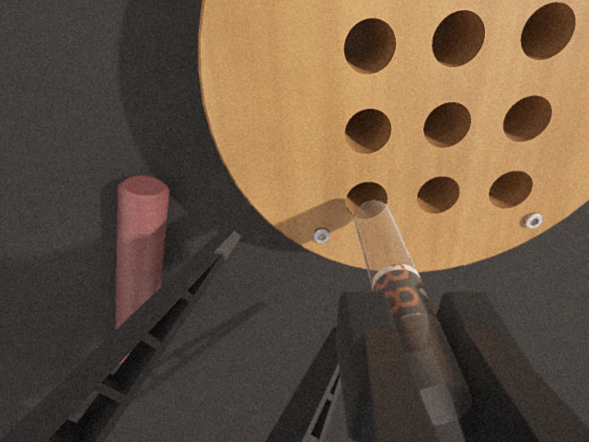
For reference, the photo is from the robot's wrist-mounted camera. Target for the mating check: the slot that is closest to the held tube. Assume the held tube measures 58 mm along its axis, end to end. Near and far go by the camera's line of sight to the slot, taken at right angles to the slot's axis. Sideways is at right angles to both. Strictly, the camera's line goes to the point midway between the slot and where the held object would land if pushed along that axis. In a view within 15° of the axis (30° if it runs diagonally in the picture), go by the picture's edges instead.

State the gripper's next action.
It's lined up and straight, so slide it straight in.
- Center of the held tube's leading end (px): (371, 215)
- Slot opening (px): (366, 200)
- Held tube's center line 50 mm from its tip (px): (423, 363)
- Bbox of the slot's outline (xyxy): [345, 181, 387, 218]
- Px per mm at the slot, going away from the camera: 2.9
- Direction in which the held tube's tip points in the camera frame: [-0.01, -0.52, 0.85]
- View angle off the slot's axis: 31 deg
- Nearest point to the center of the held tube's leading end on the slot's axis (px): (371, 215)
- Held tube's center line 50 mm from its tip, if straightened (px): (423, 363)
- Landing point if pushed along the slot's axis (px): (366, 200)
